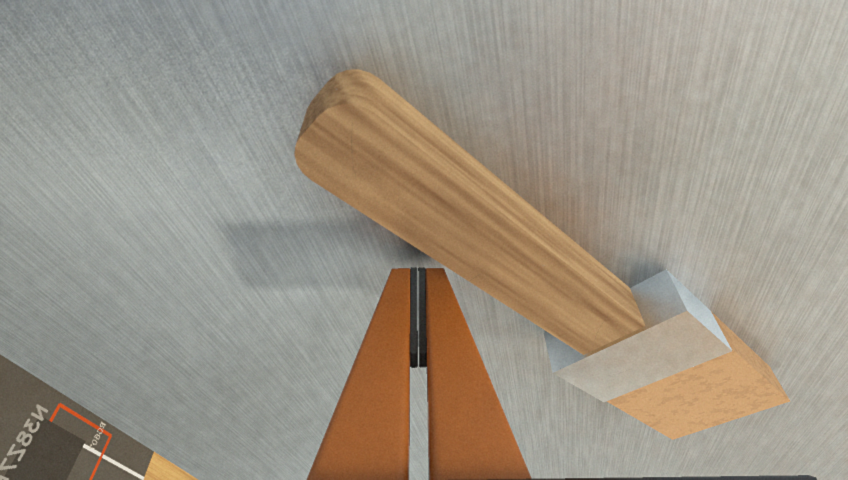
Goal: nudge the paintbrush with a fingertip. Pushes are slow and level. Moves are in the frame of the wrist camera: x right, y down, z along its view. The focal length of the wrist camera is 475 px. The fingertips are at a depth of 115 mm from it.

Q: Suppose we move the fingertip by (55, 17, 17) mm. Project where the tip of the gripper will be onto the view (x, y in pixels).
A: (615, 329)

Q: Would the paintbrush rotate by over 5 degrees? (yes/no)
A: no

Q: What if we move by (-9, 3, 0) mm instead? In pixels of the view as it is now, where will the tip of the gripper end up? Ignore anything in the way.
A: (380, 288)
